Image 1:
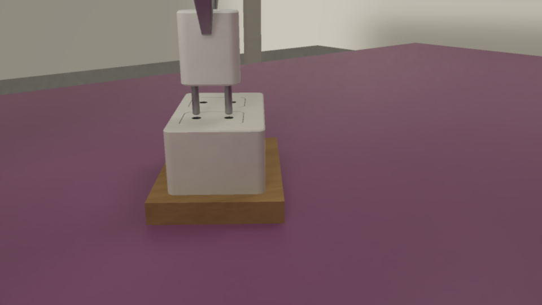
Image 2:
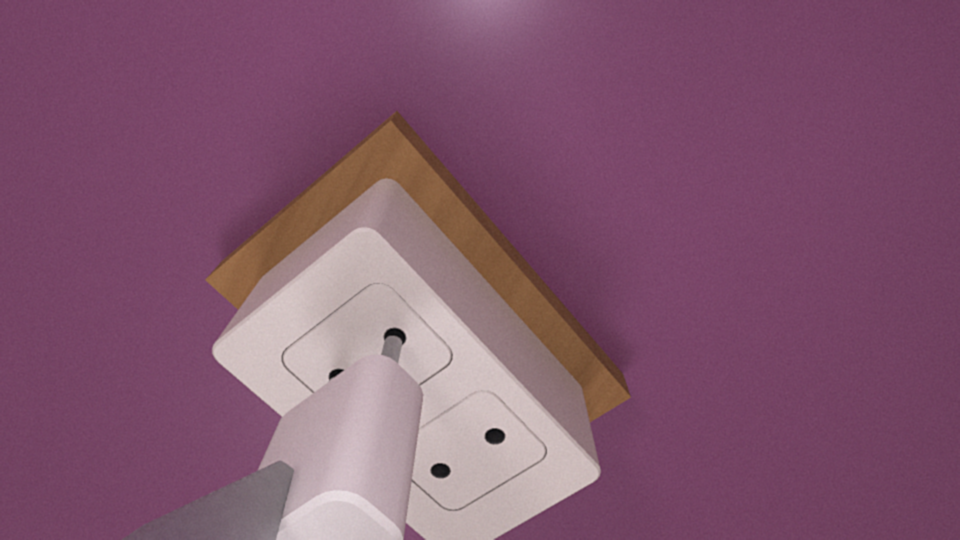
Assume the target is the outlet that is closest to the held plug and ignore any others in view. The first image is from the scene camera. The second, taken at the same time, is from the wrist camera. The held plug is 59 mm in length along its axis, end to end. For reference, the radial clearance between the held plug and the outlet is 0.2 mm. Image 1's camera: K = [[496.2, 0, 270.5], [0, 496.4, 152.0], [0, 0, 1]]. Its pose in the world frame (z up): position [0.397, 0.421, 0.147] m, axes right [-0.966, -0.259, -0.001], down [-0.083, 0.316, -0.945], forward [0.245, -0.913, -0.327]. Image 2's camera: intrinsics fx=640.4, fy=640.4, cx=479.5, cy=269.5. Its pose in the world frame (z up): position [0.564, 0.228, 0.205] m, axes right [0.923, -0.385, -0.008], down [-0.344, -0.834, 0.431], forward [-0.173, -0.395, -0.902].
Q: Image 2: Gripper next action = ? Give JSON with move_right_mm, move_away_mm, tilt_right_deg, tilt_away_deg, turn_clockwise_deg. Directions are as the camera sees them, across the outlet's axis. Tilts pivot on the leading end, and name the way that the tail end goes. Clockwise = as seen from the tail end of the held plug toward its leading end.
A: {"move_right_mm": 0.1, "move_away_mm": 0.0, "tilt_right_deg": 0, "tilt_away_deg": 0, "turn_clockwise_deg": 0}

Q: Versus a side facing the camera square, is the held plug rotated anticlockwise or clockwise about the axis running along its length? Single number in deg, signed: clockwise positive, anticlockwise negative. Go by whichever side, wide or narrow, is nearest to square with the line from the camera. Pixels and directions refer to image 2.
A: 33
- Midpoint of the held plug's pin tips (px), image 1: (212, 113)
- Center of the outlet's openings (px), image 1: (212, 117)
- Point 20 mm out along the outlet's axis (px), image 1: (211, 84)
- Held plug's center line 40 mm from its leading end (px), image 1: (209, 44)
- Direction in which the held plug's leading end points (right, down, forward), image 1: [0.01, 0.94, 0.33]
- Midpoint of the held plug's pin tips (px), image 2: (364, 363)
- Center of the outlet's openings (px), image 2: (366, 358)
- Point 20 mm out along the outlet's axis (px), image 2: (351, 408)
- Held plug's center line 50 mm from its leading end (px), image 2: (316, 523)
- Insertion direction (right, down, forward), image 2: [0.01, -0.43, 0.90]
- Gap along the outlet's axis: 2.3 mm
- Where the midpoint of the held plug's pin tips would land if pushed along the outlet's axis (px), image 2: (366, 358)
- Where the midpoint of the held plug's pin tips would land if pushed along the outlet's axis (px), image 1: (212, 117)

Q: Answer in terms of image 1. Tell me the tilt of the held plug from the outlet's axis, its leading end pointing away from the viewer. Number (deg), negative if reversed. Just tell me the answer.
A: 0
